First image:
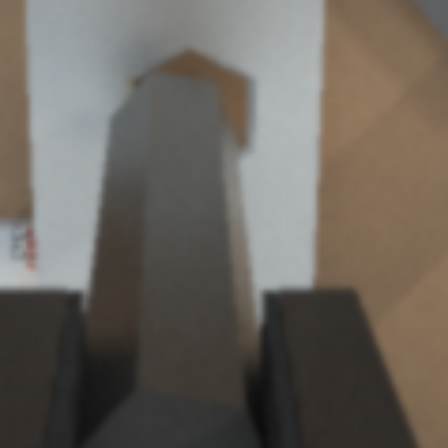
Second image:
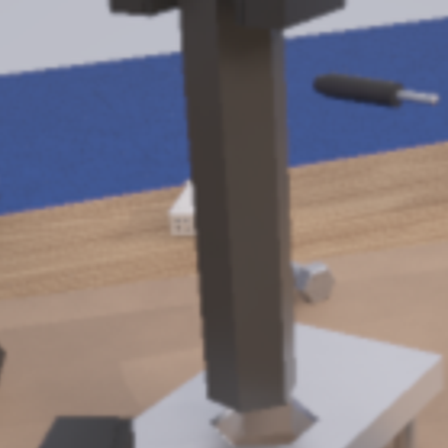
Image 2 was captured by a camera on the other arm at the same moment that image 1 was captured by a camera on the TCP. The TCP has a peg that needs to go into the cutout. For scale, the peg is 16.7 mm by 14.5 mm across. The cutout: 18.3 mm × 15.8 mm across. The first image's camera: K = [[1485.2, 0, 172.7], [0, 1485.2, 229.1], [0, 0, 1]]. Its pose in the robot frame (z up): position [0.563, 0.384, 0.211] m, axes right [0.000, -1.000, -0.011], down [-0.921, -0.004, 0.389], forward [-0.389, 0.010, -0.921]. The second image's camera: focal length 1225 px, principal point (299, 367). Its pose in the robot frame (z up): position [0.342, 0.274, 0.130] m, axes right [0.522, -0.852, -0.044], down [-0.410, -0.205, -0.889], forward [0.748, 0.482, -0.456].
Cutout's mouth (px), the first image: (189, 115)
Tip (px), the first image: (173, 129)
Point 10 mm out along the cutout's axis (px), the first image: (189, 140)
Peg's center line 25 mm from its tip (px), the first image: (173, 197)
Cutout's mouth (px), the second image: (264, 421)
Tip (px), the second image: (252, 391)
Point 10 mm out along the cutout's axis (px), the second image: (260, 371)
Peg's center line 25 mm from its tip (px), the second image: (245, 261)
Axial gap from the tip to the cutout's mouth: 5.6 mm
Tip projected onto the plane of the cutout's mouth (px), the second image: (253, 418)
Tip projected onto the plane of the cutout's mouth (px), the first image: (173, 115)
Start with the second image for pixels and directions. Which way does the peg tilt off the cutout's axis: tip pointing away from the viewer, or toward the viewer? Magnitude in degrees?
0°
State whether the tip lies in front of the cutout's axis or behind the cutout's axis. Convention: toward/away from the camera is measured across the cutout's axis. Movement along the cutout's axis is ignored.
Behind
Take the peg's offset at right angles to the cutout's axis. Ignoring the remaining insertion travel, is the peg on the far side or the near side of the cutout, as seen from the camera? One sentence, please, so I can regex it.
It is on the far side.
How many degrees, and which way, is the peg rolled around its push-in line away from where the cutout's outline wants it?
19° counterclockwise.
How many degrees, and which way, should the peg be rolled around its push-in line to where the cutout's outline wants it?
19° clockwise.
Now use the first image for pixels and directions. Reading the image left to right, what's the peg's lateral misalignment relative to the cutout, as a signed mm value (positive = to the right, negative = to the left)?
-2.2 mm
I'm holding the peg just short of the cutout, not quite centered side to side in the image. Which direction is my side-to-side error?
Leftward.
